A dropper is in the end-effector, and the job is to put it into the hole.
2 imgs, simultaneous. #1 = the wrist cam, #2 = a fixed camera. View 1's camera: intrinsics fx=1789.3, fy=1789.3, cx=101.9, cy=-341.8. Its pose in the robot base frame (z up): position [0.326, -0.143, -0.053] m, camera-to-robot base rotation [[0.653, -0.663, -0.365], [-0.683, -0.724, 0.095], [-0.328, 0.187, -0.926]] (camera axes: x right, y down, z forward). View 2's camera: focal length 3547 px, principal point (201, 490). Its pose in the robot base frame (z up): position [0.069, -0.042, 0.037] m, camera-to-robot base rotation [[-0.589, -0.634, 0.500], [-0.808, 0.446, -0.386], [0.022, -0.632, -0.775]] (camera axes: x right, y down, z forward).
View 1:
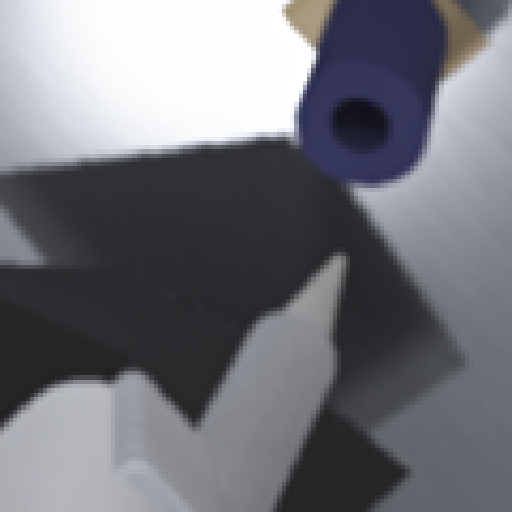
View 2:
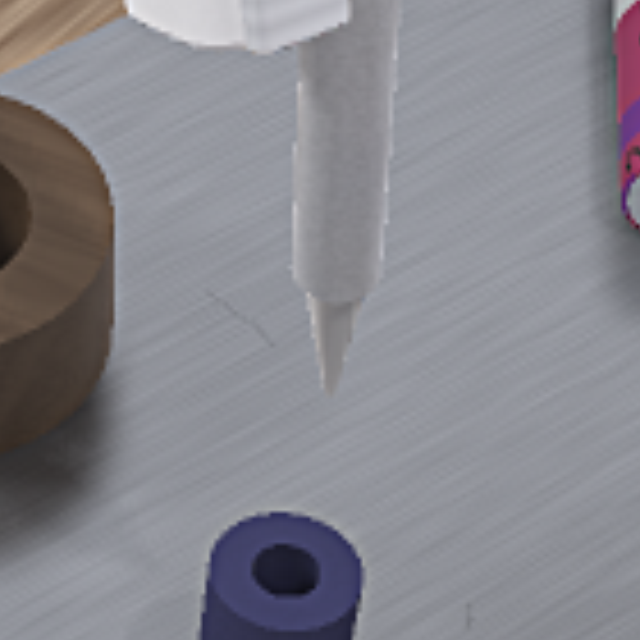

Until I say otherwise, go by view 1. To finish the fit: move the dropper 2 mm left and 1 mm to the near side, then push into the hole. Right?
No. Tilt the dropper's rear end 6.1 degrees right and 2.4 degrees to the far side, pivoting on its tip. Then make that move, and slide it straight in.
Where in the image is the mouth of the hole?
(360, 125)
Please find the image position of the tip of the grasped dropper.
(339, 260)
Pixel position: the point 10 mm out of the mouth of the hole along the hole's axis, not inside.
(347, 170)
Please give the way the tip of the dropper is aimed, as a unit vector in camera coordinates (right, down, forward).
[0.36, -0.17, 0.91]
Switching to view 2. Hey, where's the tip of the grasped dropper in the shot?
(330, 391)
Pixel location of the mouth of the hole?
(286, 570)
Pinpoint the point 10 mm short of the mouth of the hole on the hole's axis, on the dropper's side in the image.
(296, 504)
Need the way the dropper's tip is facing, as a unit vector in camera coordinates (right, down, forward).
[0.00, 0.60, 0.80]
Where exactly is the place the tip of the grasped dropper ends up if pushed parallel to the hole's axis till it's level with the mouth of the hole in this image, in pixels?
(302, 563)
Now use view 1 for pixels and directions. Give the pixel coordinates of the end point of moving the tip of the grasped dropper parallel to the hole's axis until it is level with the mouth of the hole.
(372, 138)
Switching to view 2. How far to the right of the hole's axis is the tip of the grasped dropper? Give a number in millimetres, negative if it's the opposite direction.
1
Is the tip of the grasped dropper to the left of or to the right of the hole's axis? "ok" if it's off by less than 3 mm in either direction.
ok
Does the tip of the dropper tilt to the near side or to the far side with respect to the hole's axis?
Far side
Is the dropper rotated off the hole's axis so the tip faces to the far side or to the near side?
Far side
